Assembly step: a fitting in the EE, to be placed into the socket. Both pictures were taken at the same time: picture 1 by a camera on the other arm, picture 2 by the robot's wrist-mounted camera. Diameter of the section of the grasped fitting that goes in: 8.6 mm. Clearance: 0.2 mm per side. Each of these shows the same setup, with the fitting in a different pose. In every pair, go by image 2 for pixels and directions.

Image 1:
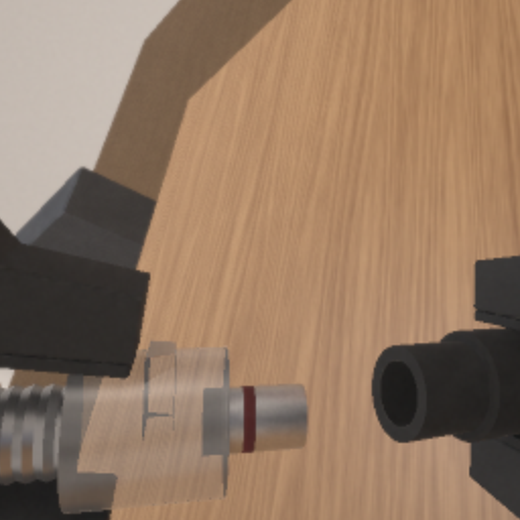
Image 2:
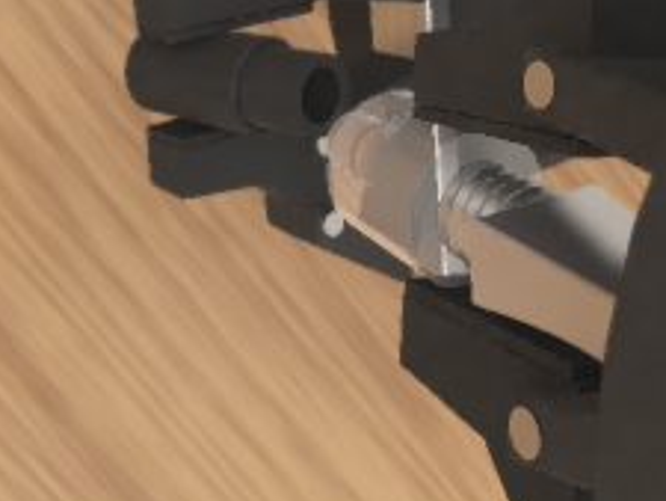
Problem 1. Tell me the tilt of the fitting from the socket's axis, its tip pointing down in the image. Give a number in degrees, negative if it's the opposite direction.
-9.0
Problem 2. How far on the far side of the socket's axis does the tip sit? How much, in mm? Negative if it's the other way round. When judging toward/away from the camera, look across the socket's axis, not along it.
-5.0

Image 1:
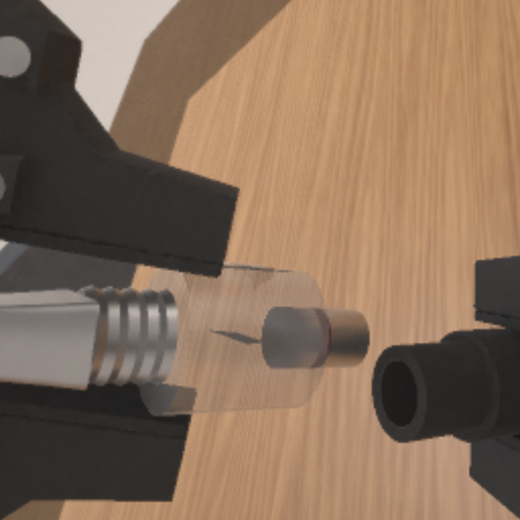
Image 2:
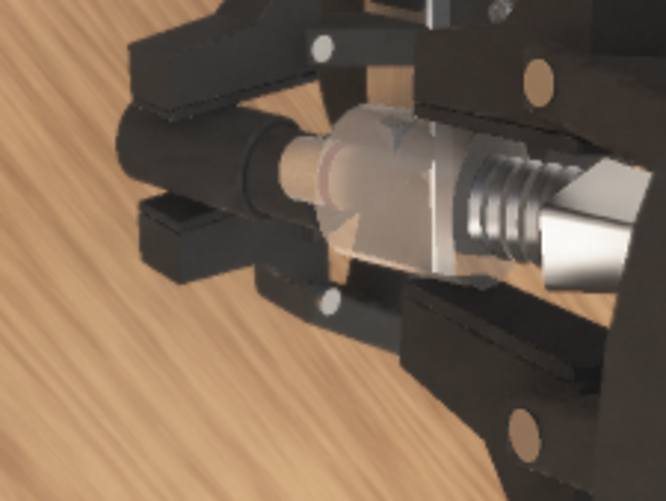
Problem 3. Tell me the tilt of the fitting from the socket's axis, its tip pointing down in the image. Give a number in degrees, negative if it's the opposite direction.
+3.5
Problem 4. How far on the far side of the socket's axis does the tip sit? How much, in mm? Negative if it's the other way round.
-11.7

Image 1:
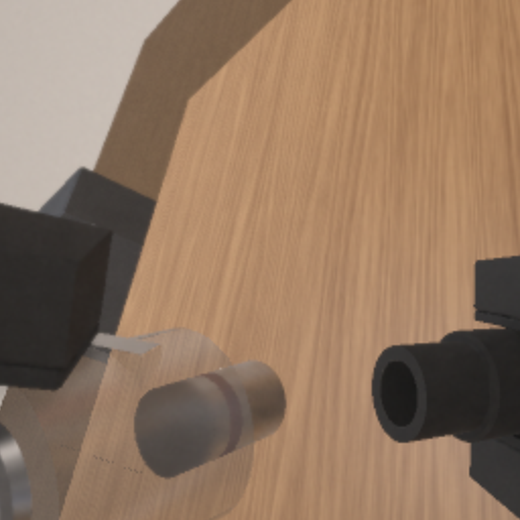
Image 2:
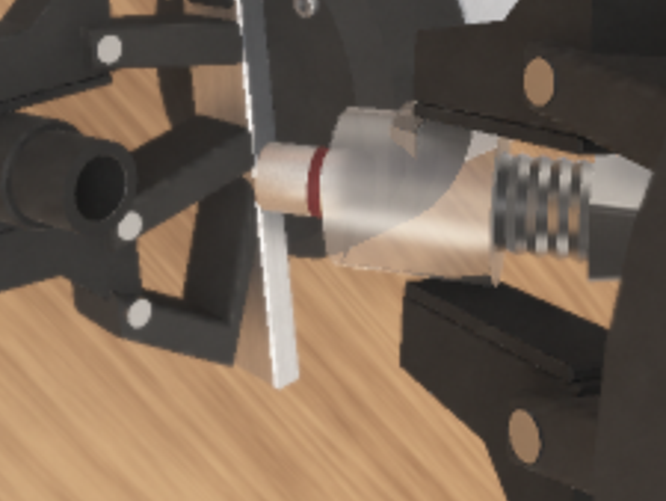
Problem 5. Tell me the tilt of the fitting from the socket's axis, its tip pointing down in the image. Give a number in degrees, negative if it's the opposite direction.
+5.4
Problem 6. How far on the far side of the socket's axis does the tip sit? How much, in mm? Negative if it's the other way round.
+4.8
